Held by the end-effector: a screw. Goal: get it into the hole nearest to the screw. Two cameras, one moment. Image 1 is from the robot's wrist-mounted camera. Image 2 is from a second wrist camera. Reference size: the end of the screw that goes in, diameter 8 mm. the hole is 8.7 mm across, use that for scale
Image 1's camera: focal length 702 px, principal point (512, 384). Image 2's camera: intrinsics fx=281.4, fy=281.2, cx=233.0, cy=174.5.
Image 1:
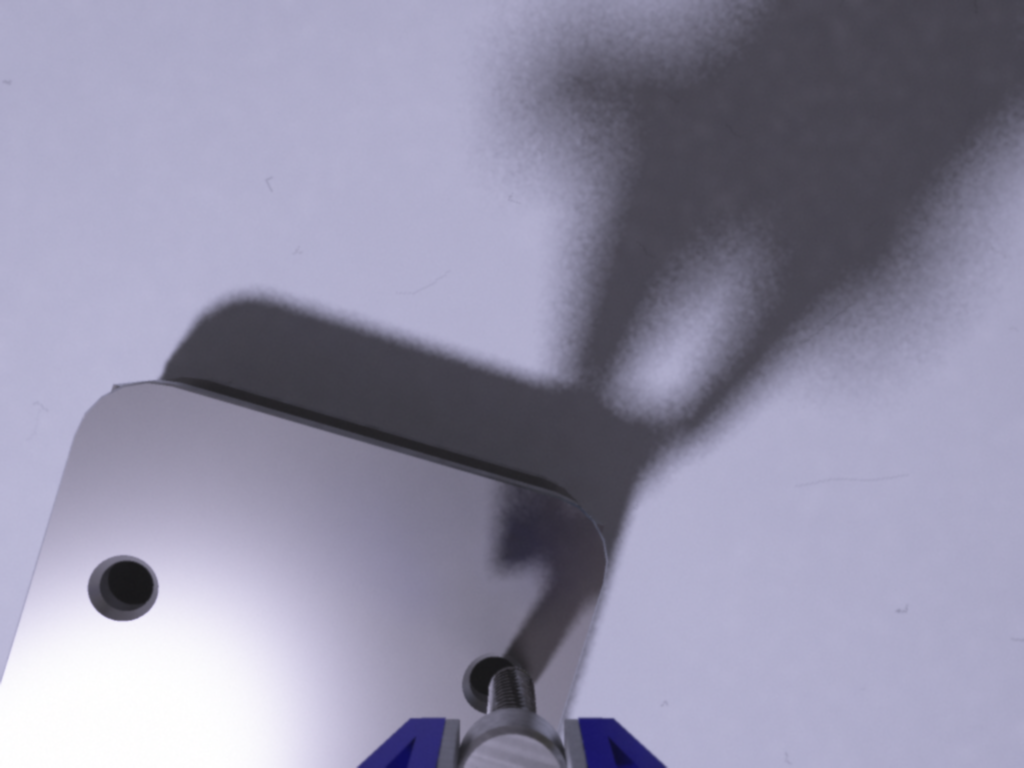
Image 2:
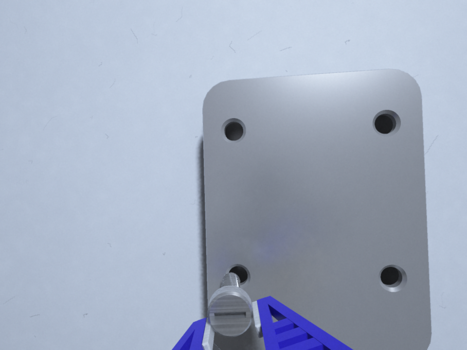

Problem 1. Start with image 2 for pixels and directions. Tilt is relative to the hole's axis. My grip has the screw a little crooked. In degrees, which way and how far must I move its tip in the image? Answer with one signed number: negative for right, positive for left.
-6°
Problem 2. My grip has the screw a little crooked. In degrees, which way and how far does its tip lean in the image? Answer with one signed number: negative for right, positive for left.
6°
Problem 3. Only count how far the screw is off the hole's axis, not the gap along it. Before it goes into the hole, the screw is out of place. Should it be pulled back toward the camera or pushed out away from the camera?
Pulled back
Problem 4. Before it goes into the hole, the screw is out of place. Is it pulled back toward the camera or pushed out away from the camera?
Pushed out
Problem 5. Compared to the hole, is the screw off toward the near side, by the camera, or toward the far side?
Toward the far side, 1.9 mm.
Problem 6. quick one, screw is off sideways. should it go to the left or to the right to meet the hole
to the right
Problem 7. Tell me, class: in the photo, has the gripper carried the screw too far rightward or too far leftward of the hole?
It has carried it too far leftward.
